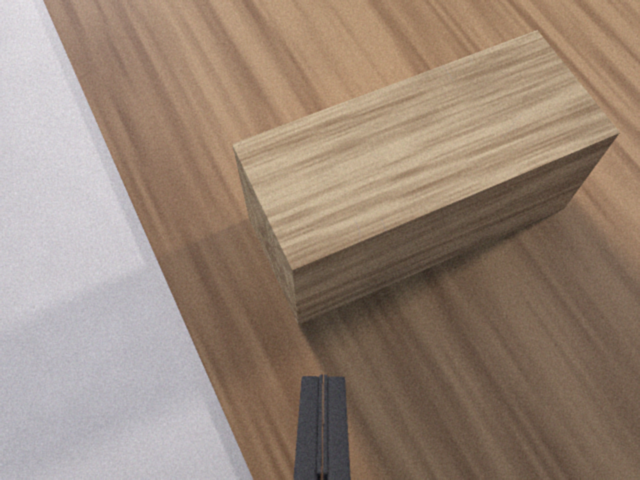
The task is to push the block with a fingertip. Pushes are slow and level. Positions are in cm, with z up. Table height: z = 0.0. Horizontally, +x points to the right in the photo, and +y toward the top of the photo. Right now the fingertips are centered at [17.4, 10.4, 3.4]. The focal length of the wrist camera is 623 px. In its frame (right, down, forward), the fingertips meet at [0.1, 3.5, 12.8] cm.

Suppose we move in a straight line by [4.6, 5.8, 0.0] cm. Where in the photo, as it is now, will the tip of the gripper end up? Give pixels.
[509, 168]

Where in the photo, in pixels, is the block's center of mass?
[416, 179]

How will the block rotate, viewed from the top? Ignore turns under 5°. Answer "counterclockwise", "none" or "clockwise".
counterclockwise

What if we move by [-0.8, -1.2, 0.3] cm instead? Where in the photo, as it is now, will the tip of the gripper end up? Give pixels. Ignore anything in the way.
[281, 469]

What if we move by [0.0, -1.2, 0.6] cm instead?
[323, 469]

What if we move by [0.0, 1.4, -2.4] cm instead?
[322, 372]
